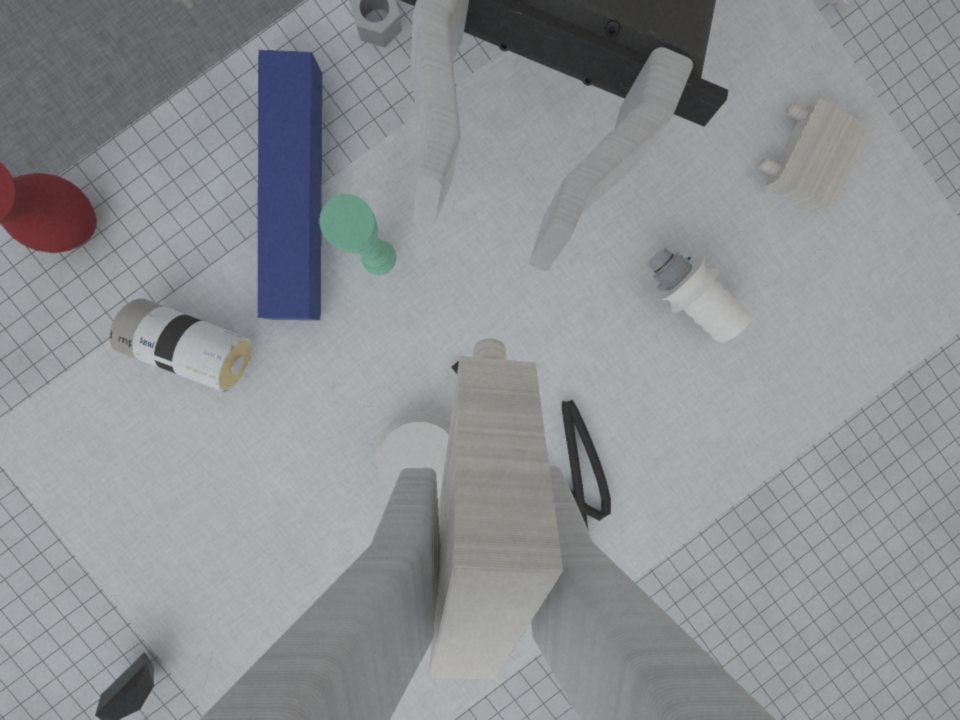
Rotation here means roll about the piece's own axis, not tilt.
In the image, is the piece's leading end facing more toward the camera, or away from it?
away

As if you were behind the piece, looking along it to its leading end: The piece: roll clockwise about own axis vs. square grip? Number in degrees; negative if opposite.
+8
